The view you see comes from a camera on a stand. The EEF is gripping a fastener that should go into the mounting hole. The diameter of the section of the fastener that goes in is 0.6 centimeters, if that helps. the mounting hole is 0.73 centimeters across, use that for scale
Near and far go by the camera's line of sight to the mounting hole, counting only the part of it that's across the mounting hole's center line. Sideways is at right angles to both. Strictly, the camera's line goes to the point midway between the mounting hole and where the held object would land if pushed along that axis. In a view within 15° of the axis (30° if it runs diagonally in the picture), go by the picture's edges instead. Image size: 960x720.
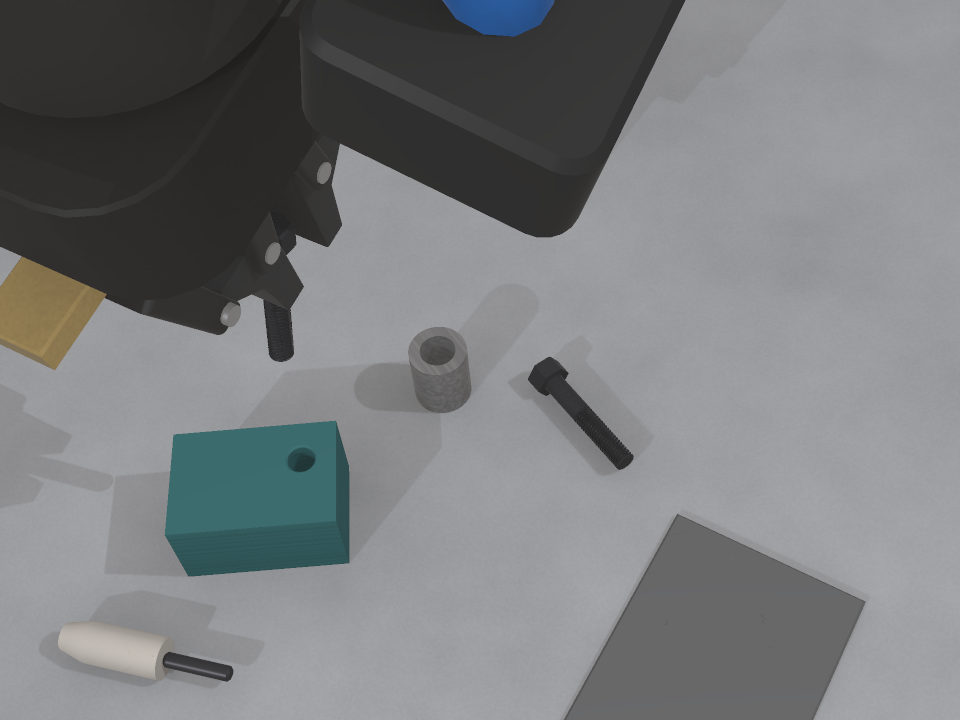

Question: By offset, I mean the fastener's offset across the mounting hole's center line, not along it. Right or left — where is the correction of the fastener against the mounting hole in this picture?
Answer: Left
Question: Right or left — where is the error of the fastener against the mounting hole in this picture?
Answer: Right
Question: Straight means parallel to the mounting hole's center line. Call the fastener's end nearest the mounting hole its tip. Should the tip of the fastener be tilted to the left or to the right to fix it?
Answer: The tip should be tilted to the right.
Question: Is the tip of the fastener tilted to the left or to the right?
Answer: The tip is tilted to the left.
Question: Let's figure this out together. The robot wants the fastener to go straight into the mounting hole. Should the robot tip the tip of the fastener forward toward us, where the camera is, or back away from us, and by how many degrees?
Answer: Back away from us, 8.1 degrees.
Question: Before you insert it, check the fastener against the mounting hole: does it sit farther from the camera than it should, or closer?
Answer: Farther
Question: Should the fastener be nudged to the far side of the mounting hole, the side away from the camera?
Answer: No
